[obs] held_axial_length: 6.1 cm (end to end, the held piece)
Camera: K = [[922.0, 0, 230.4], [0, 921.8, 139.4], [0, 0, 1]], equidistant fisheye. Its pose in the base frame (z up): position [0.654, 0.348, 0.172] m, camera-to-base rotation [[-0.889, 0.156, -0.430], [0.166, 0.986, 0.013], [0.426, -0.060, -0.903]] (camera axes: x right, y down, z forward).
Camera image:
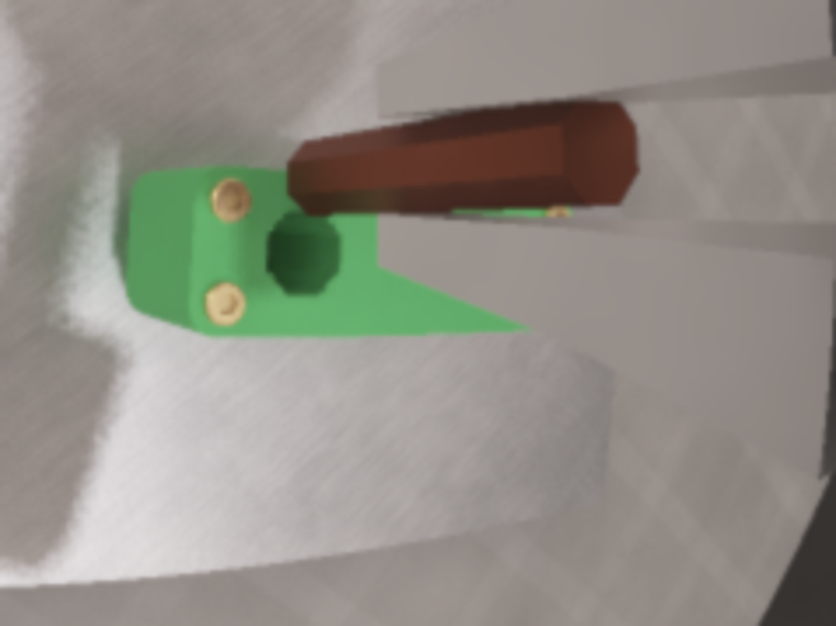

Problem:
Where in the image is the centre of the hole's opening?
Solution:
(305, 252)
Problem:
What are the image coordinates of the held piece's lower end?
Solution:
(319, 178)
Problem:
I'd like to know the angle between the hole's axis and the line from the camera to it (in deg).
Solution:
30 deg
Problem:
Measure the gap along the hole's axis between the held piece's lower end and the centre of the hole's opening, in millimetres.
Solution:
2 mm
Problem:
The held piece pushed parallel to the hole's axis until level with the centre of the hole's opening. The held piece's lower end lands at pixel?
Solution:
(312, 178)
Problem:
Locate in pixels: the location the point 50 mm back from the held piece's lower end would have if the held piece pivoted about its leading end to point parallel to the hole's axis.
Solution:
(539, 167)
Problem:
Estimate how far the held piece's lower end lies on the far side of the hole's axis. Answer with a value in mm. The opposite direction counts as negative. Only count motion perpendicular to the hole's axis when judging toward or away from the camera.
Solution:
+1
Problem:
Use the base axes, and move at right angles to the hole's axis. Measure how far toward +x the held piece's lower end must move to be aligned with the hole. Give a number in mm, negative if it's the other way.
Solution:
+3
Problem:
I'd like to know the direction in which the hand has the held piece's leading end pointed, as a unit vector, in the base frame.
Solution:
[-0.01, 0.03, -1.00]
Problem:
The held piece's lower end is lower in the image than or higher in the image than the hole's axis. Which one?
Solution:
higher
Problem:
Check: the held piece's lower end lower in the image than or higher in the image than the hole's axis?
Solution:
higher
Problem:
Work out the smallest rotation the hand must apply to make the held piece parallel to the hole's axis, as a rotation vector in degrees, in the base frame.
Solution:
[-2, -1, 0]
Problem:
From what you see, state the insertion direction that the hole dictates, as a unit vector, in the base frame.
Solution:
[0.00, 0.00, -1.00]
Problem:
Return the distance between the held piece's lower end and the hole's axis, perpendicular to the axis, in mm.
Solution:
12 mm
